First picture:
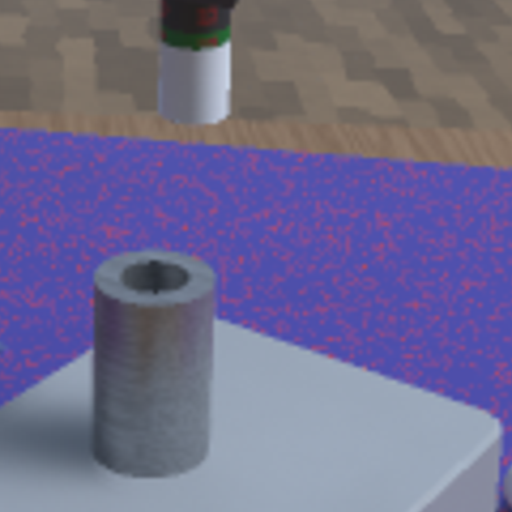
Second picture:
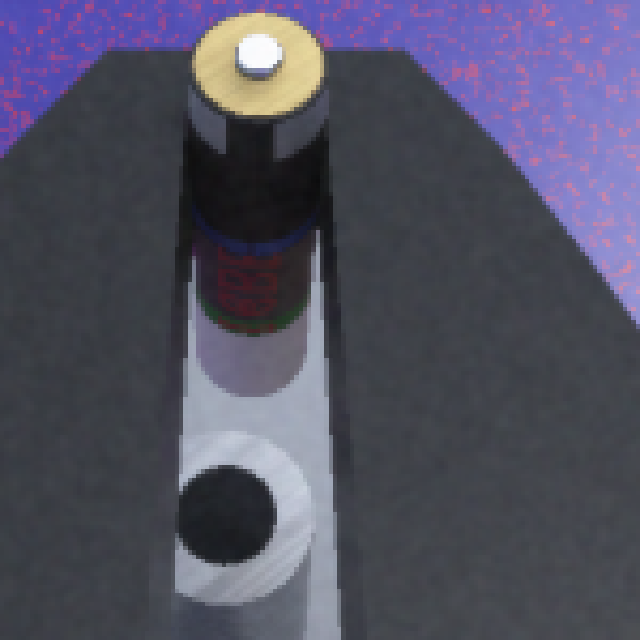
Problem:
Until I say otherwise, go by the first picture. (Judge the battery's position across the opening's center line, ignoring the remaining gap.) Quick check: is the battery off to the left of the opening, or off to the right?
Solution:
It's off to the right.
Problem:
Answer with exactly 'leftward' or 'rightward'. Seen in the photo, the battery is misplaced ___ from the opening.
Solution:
rightward
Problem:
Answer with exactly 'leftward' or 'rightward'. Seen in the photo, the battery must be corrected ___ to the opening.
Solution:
leftward
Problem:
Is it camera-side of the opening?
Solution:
Yes.
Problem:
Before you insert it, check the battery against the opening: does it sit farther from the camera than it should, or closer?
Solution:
Closer
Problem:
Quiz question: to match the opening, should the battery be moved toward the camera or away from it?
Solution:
Away from it
